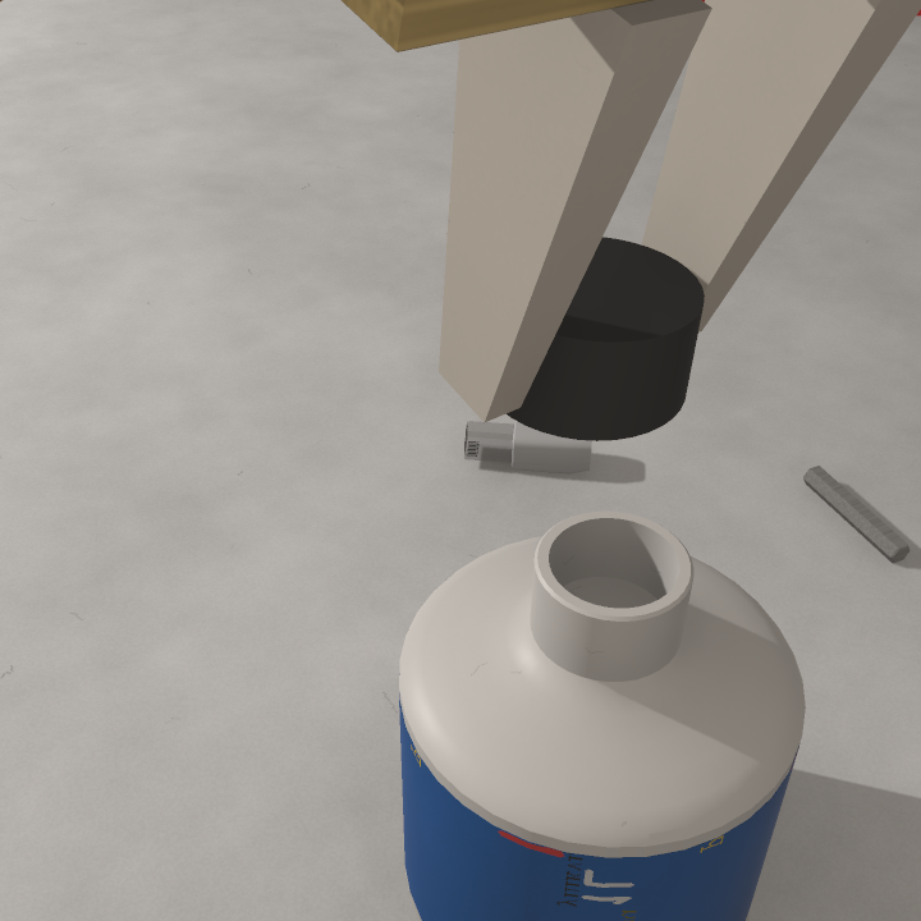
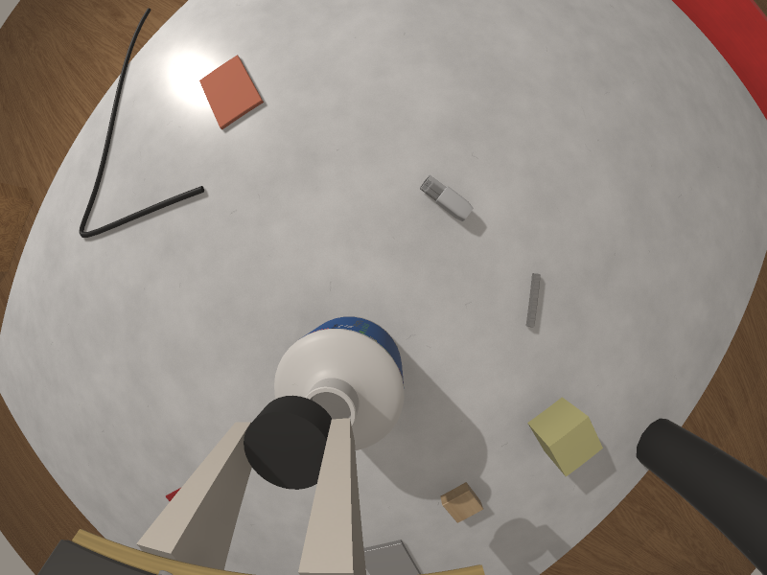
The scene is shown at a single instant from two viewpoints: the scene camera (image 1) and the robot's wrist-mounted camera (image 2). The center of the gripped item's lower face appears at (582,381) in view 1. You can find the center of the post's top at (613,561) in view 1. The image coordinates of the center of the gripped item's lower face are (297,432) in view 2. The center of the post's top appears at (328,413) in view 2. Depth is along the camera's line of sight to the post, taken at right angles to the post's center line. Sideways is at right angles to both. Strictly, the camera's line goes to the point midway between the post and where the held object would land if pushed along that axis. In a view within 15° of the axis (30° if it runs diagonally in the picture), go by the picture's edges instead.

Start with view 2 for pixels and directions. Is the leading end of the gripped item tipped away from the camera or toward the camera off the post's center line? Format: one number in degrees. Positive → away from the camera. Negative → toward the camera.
1
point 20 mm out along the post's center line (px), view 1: (625,472)
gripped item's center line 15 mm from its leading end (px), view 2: (287,450)
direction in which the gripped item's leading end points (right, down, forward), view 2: [-0.01, -0.03, 1.00]
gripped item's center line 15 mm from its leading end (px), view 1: (593,297)
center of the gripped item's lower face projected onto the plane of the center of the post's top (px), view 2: (316,401)
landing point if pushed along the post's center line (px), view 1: (567,551)
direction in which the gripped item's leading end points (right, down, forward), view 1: [-0.05, 0.79, 0.61]
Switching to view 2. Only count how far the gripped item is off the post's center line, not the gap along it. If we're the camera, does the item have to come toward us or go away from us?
away from us
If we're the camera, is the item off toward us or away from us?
toward us
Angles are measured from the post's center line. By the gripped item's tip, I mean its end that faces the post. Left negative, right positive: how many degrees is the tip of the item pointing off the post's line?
-2°
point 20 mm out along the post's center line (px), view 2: (319,430)
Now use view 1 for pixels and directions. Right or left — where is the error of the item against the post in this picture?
Left
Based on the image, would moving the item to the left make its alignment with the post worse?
Yes
